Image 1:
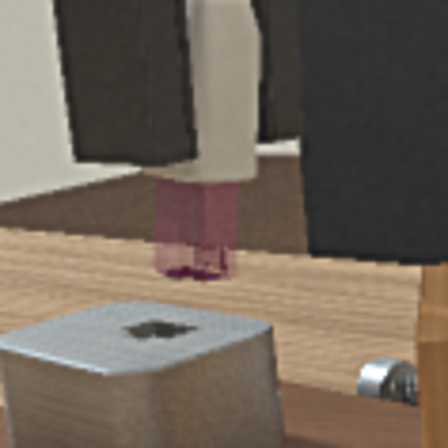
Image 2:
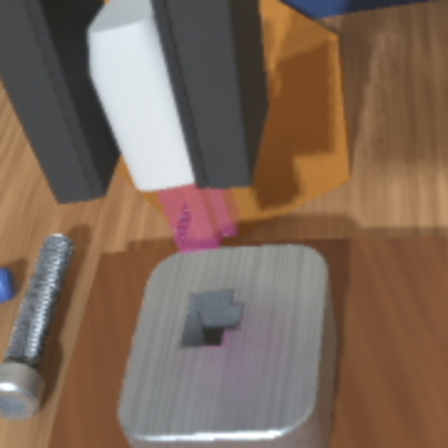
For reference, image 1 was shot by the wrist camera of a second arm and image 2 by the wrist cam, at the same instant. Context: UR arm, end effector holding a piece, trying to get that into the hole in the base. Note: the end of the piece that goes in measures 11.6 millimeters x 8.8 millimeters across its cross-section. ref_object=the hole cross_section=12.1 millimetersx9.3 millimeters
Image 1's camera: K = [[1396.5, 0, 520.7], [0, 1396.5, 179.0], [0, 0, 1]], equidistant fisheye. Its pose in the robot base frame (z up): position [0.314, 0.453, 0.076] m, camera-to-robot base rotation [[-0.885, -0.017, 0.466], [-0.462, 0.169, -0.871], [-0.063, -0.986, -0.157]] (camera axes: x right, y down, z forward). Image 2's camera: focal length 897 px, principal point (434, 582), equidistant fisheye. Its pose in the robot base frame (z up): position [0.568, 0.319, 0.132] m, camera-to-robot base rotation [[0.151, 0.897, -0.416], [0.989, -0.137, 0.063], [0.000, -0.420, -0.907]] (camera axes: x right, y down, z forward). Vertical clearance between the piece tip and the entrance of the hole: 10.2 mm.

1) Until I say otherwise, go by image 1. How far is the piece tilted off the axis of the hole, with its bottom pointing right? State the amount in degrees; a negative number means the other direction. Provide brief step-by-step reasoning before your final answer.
Bottom at (194, 273)
30 mm back along its center line: (200, 75)
If it were straight, that would be at (175, 76)
The difference has a component of 24.7 px right
At about 6.67 px/mm, that's 24.7 / 6.67 = 3.7 mm
Its back end leans asin(3.7 / 30) = 7° that way, so its bottom points left
So: -7

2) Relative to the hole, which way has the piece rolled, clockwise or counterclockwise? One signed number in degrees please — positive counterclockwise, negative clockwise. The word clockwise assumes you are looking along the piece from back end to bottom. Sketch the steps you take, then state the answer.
Across its bottom, its midline runs from (172, 277) to (216, 270)
Matched to the hole, that would run from (172, 277) to (216, 270)
So it's rolled about 0°
So: 0

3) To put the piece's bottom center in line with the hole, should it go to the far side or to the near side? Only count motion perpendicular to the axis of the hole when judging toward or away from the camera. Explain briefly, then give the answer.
Image 1: bottom at (194, 273), hole at (160, 329)
Image 2: bottom at (206, 230), hole at (205, 319)
Let g be the gap along the axis, d the offset away from image 1's camera, and s the offset to the right in image 1
s ≈ 6.4 mm
In image 1 it looks 7.7 mm out along the axis: 0.97 g + 0.24 d = 7.7
In image 2 it looks 4.3 mm across the axis (right is positive): -0.86 d - 0.51 s = 4.3
Solving: g = 10.1 mm, d = -8.8 mm
So: far side

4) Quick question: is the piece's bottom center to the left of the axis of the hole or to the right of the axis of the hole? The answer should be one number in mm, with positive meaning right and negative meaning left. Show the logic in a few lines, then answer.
Bottom at (194, 273), hole at (160, 329)
Gap along the axis ≈ 10.2 mm
Pushed straight in, it lands at (202, 338)
Its miss has a component of 40.7 px right
Scale that way ≈ 6.35 px/mm
Offset = 40.7 / 6.35 = 6.4 mm
So: 6.4

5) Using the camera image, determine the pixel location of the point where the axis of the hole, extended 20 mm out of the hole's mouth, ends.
(145, 205)

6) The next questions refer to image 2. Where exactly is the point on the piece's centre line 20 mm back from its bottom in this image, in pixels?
(171, 132)

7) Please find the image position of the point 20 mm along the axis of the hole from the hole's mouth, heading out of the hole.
(179, 232)

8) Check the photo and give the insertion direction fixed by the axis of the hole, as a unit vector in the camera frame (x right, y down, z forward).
[0.00, 0.42, 0.91]

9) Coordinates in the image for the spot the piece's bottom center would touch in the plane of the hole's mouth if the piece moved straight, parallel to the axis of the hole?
(217, 272)
